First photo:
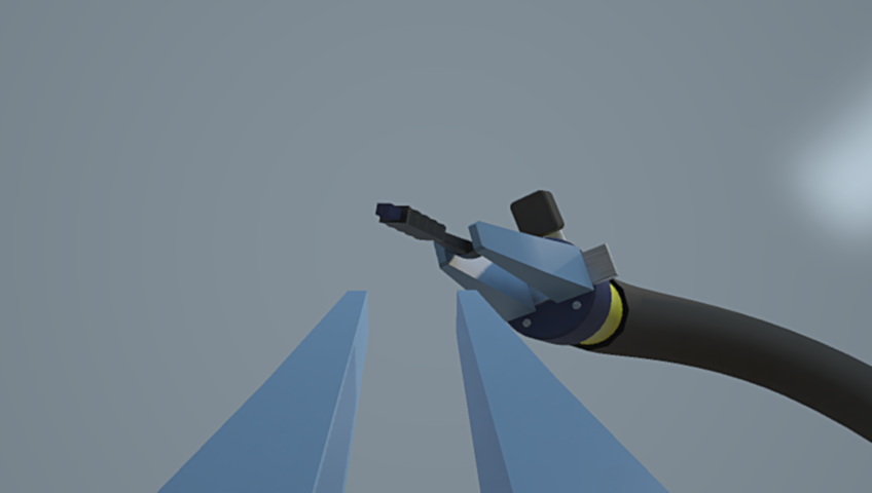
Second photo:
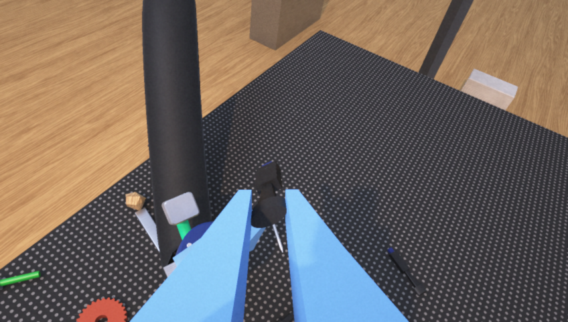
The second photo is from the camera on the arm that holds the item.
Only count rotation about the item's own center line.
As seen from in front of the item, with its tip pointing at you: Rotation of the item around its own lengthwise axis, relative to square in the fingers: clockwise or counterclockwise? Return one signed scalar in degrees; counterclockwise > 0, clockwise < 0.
-25
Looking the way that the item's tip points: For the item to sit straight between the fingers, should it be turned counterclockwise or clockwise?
Clockwise
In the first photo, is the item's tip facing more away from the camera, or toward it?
Toward
